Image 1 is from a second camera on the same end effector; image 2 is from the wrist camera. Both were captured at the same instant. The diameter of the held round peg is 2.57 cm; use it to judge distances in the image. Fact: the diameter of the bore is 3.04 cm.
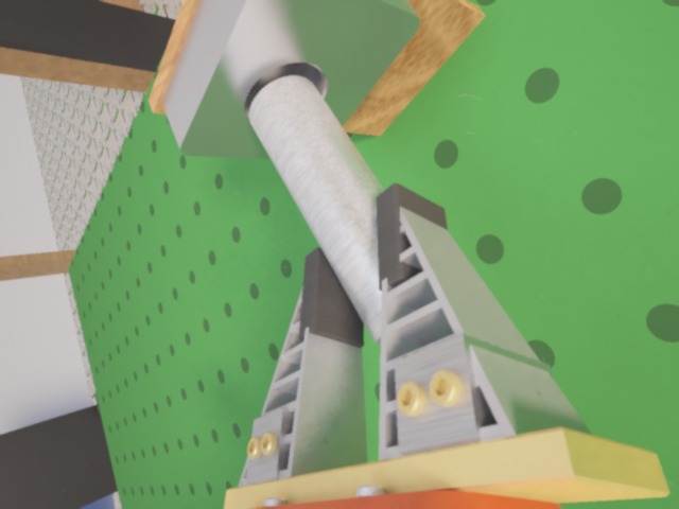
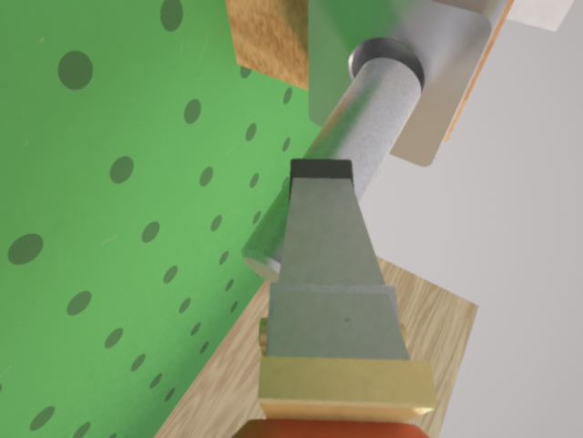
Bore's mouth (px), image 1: x=286, y=98
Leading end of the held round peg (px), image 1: x=281, y=103
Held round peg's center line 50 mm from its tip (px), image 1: x=349, y=212
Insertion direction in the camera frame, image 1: [-0.42, -0.85, 0.32]
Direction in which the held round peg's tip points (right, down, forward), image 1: [-0.47, -0.80, 0.37]
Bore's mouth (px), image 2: x=385, y=75
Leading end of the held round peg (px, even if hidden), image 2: x=391, y=82
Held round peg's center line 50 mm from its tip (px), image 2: x=332, y=178
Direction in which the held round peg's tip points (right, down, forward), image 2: [0.51, -0.79, 0.34]
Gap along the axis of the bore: 2.7 mm
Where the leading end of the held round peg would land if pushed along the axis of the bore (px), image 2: x=393, y=78
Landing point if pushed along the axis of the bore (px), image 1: x=278, y=97

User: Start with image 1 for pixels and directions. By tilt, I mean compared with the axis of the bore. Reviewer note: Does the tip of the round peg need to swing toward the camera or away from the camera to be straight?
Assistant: The tip needs to swing 3° toward the camera.

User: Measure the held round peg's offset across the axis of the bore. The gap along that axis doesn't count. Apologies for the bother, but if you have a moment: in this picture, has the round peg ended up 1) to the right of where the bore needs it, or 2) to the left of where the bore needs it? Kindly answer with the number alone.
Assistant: 2

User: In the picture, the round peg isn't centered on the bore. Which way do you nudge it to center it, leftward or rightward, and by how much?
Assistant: Rightward, 2.4 mm

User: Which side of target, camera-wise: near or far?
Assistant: Near.

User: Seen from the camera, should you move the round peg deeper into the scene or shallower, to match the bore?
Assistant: Deeper
